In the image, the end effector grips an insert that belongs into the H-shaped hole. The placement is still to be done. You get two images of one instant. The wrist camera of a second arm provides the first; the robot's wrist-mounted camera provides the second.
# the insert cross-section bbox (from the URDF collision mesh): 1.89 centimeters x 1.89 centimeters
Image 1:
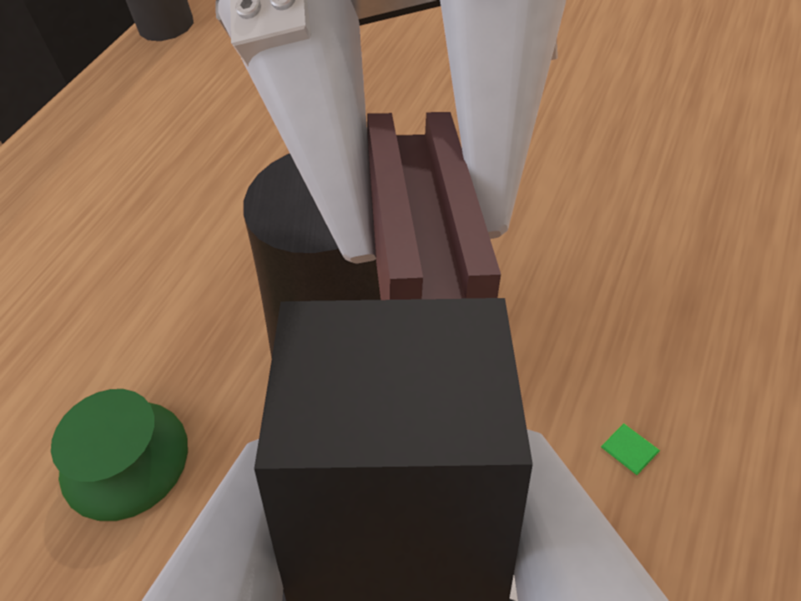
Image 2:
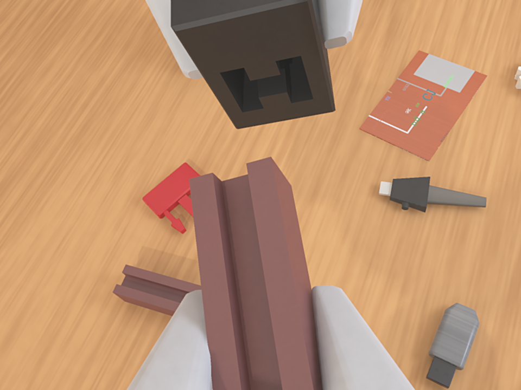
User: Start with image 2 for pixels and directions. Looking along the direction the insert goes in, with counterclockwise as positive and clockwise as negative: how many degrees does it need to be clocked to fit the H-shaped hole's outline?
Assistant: -3°
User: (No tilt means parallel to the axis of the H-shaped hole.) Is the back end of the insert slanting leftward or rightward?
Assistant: It slants rightward.
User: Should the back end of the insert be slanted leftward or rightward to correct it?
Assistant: It should be slanted leftward.
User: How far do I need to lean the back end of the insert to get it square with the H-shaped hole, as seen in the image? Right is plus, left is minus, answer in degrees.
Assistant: -5°
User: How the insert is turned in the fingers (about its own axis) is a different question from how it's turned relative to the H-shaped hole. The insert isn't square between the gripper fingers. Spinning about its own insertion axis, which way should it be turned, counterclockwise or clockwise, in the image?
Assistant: clockwise
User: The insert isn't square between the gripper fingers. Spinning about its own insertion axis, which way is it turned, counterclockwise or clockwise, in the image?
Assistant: counterclockwise
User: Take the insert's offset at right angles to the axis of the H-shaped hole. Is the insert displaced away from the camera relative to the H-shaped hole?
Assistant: Yes
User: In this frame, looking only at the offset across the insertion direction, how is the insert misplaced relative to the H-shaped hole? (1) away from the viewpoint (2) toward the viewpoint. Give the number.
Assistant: 1
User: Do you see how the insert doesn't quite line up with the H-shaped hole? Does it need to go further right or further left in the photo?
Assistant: It needs to go further right.
